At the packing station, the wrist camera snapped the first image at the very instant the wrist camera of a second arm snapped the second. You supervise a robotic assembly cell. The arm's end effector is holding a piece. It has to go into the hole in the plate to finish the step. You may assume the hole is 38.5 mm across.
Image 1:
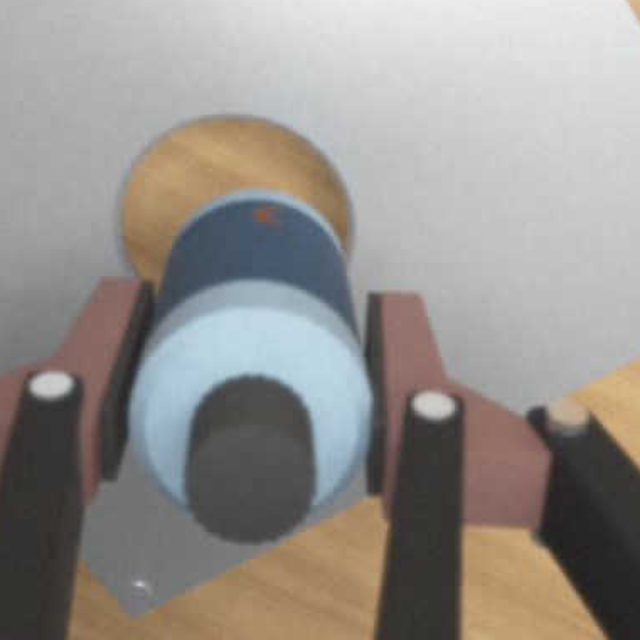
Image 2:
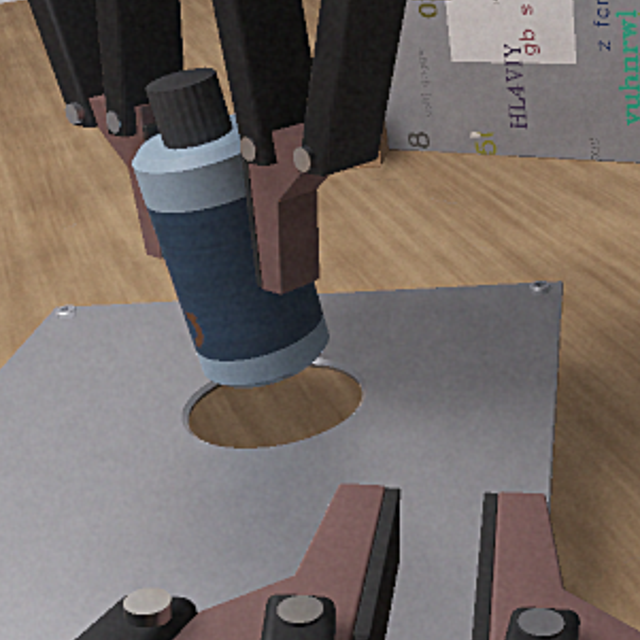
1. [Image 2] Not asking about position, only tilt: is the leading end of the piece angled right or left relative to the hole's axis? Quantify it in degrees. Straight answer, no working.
right, 6 degrees

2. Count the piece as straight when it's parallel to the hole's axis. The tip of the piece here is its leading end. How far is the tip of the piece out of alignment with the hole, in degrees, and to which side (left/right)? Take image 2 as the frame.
6 degrees, right

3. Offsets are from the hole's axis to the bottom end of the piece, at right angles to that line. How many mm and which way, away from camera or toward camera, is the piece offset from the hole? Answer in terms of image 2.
5.6 mm away from the camera.

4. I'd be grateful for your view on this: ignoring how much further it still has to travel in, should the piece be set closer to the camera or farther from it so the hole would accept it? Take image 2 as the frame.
closer
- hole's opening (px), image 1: (233, 229)
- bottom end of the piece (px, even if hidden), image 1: (255, 270)
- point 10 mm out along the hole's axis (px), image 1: (228, 254)
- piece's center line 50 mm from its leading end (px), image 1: (251, 418)
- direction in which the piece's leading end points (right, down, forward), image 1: [-0.03, -0.24, 0.97]
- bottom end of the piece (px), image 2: (268, 358)
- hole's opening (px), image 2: (274, 400)
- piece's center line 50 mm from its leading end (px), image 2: (202, 148)
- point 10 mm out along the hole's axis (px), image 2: (267, 359)
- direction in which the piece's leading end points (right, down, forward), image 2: [0.19, 0.87, 0.45]
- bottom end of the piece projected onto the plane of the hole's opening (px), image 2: (274, 388)
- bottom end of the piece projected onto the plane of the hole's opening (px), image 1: (259, 250)
